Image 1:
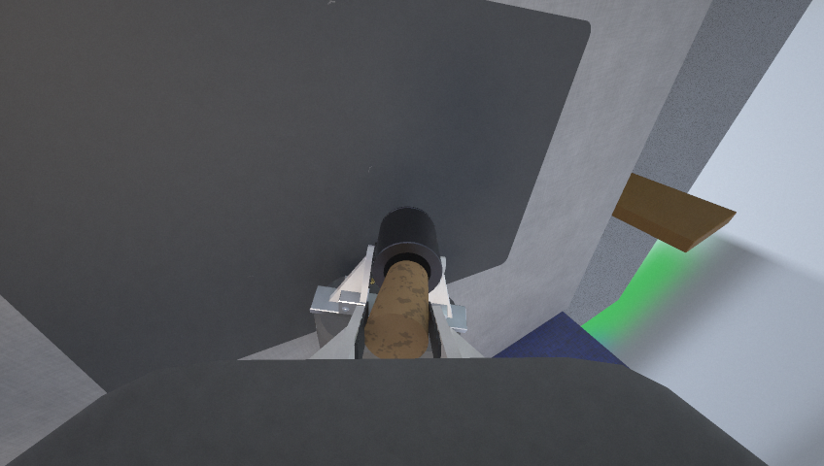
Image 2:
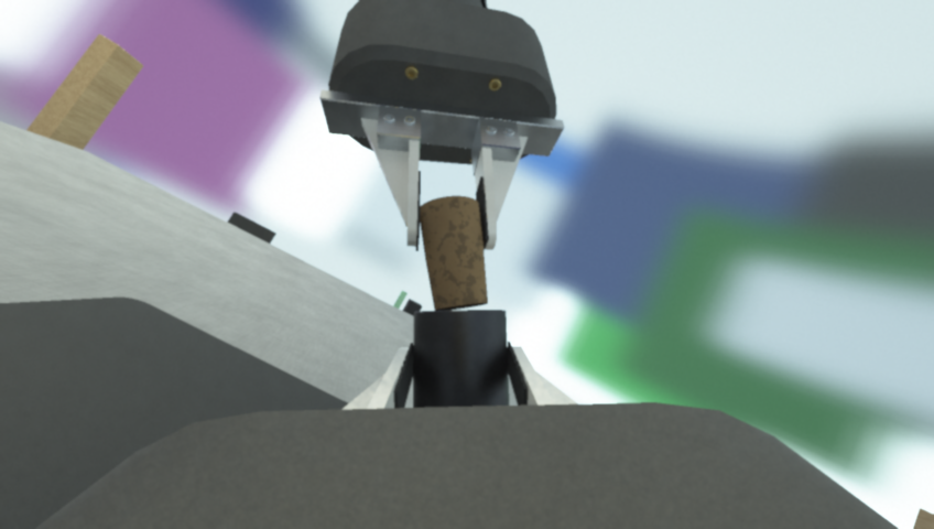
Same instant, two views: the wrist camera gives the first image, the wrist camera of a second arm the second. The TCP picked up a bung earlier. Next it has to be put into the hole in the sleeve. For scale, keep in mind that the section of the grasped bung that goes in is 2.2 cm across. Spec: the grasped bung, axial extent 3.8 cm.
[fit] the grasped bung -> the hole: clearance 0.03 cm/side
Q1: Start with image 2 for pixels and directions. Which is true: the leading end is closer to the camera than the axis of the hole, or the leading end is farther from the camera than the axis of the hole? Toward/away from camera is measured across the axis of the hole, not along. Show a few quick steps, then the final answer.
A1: Image 2: leading end at (461, 307), hole at (460, 311)
Image 1: leading end at (407, 278), hole at (407, 272)
Let g be the gap along the axis, d the offset away from image 2's camera, and s the offset to the right in image 2
s ≈ 0.5 mm
In image 2 it looks 1.4 mm out along the axis: 1.0 g - 0.02 d = 1.4
In image 1 it looks 2.7 mm out along the axis: 0.59 g - 0.79 d + 0.15 s = 2.7
Solving: g = 1.4 mm, d = -2.3 mm
=> closer
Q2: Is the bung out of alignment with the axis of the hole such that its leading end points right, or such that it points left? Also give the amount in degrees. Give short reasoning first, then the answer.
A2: Leading end at (461, 307)
30 mm back along its center line: (451, 228)
If it were straight, that would be at (460, 226)
The difference has a component of 9.3 px left
At about 2.64 px/mm, that's 9.3 / 2.64 = 3.5 mm
Its tail end leans asin(3.5 / 30) = 7° that way, so its leading end points right
=> right, 7 degrees
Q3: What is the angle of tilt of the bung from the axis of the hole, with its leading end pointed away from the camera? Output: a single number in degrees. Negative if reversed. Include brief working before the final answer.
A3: Leading end at (461, 307)
30 mm back along its center line: (451, 228)
If it were straight, that would be at (460, 226)
The difference has a component of 0.8 px farther from the camera
At about 0.74 px/mm, that's 0.8 / 0.74 = 1.1 mm
Its tail end leans asin(1.1 / 30) = 2° that way, so its leading end points closer to the camera
=> -2
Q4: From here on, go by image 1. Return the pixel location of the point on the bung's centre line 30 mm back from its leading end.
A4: (398, 323)
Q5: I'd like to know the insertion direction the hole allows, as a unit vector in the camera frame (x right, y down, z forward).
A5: [-0.01, -0.47, 0.88]
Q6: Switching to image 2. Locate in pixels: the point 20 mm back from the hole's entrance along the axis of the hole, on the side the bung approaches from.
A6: (459, 257)
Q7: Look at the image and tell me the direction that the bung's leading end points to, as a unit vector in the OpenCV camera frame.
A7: [0.13, 0.97, -0.20]
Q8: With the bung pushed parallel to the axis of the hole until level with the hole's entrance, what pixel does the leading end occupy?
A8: (461, 310)
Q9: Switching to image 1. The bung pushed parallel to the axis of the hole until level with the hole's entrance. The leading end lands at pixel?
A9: (407, 276)
